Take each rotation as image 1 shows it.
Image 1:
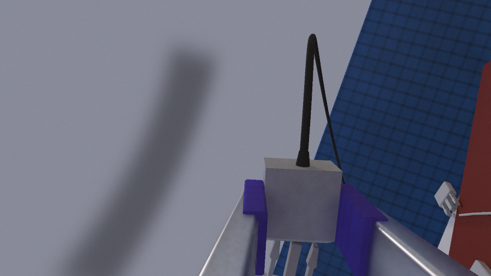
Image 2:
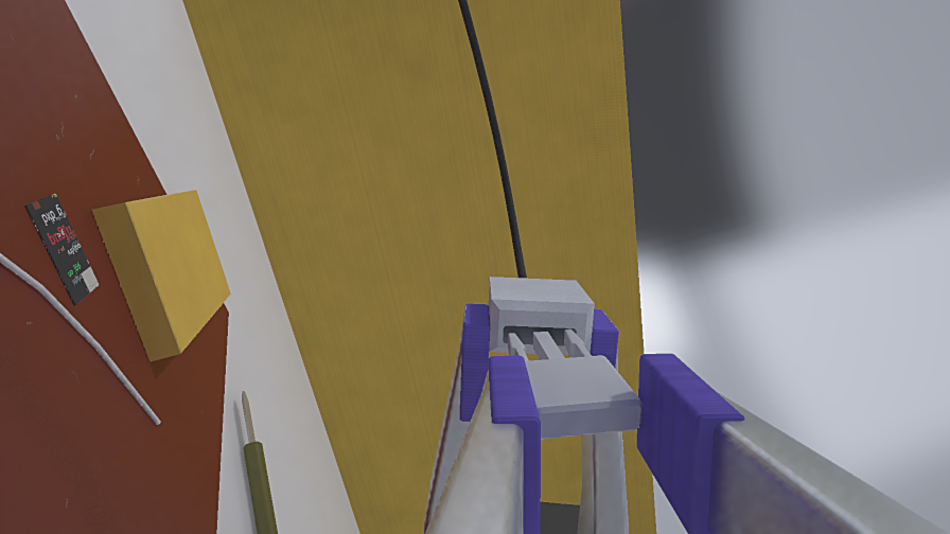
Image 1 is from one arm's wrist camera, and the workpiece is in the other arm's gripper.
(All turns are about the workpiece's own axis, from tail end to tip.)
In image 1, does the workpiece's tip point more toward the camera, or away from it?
Toward
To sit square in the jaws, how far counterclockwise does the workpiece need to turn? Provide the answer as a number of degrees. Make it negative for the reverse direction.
0
